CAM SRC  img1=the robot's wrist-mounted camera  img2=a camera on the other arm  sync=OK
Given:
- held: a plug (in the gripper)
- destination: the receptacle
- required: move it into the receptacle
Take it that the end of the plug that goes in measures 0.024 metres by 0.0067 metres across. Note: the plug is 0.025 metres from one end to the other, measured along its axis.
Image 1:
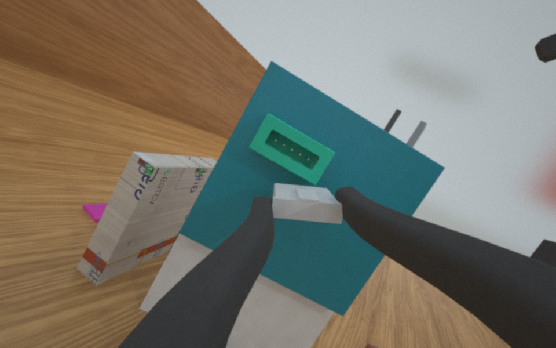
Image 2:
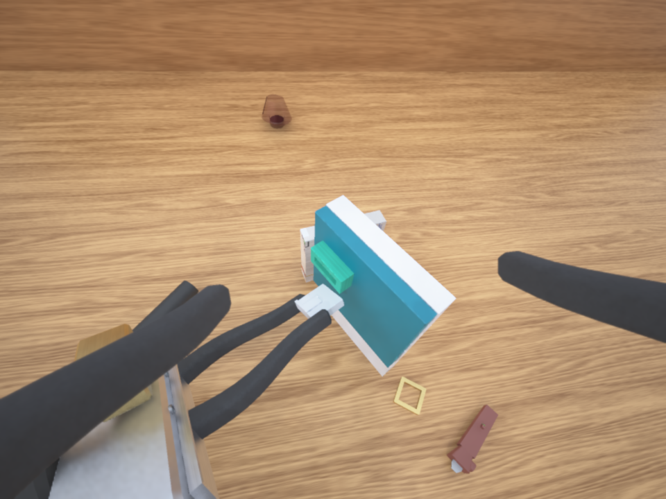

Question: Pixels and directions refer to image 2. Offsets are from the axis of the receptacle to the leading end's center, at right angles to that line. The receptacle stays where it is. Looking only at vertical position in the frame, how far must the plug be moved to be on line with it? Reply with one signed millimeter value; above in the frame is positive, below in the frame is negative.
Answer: +17 mm

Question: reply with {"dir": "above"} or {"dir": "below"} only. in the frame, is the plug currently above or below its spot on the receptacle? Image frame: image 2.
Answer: {"dir": "below"}

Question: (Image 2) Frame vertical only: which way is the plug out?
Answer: Toward the bottom

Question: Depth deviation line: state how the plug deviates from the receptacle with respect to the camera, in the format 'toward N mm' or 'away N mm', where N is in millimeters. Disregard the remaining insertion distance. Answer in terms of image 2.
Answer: away 9 mm

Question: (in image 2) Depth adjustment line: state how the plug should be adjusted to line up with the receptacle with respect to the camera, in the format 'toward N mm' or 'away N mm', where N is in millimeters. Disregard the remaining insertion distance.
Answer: toward 9 mm

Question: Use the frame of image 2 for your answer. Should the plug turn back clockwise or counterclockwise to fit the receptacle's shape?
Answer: clockwise

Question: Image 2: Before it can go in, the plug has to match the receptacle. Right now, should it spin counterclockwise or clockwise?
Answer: clockwise

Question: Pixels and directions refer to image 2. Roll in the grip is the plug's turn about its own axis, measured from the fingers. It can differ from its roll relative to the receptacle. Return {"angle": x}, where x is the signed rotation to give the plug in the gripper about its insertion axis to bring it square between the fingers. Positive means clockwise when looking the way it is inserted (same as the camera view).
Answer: {"angle": -12}

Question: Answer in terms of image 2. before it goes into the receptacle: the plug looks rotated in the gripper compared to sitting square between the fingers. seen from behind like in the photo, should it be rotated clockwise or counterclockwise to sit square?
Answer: counterclockwise

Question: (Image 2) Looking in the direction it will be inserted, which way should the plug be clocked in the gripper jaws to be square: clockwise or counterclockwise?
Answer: Counterclockwise
